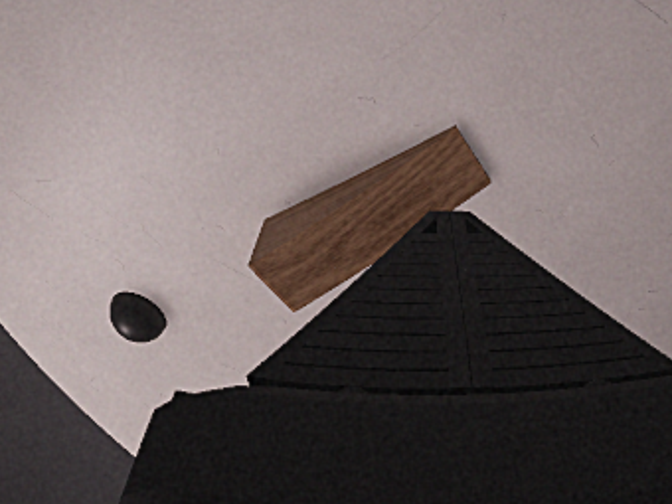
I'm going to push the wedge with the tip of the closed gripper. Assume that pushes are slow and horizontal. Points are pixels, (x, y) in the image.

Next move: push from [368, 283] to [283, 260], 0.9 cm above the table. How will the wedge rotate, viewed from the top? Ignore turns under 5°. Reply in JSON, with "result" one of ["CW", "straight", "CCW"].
{"result": "CW"}
